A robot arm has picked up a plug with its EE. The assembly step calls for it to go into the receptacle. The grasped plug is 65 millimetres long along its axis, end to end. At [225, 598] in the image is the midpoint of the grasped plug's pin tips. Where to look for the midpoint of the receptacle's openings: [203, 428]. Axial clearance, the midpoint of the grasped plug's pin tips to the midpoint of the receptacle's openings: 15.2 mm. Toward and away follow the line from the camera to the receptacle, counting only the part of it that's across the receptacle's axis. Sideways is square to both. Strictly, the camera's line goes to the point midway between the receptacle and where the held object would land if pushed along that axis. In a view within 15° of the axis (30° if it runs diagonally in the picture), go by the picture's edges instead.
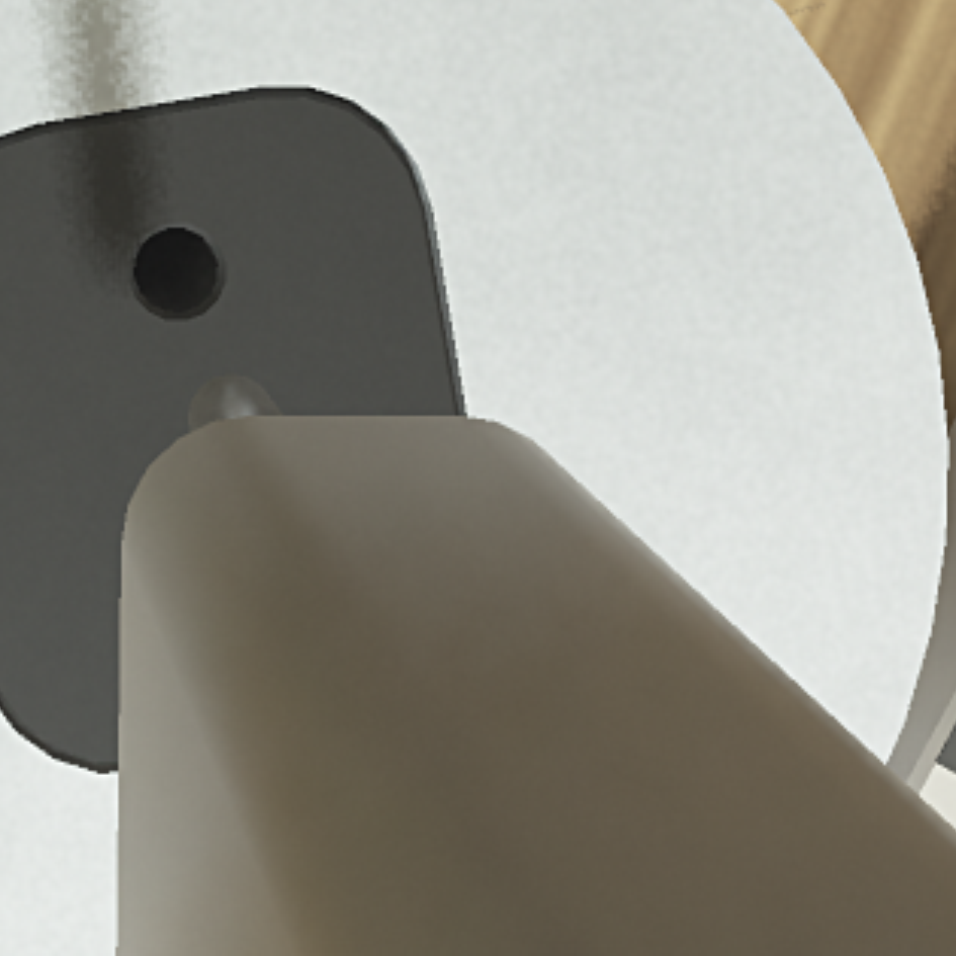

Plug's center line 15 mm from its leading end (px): [318, 778]
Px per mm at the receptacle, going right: 16.7
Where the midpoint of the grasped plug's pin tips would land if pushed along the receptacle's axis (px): [163, 480]
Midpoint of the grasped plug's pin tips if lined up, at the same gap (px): [272, 537]
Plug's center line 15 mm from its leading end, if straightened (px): [312, 765]
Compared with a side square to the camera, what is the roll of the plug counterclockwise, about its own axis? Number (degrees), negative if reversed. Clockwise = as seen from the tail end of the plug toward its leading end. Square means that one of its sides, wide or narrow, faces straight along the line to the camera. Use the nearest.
-28
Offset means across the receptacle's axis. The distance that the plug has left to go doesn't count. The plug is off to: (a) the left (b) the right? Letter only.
a
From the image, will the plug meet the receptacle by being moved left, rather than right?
No
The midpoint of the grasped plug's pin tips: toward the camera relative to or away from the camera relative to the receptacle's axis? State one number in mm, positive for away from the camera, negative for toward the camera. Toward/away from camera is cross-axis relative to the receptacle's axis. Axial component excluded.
+1.5
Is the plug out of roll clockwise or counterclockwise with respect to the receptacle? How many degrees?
10° clockwise
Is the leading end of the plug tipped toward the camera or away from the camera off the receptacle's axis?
Toward
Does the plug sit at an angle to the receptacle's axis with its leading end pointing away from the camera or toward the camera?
Toward
